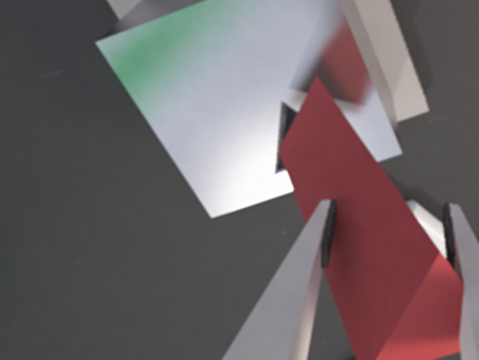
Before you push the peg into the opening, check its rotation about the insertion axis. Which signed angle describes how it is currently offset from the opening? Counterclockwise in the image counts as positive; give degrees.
-21°
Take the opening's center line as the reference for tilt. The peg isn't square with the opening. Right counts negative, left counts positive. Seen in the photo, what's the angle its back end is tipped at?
-15°
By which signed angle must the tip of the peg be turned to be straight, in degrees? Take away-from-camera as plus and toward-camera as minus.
-8°
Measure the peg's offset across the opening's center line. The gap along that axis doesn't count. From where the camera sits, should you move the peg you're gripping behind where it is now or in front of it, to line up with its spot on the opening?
Behind
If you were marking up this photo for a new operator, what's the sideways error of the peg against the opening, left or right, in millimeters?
Right, 4.8 mm
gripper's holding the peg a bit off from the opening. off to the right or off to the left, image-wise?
to the right
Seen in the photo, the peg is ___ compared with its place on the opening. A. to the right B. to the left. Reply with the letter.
A
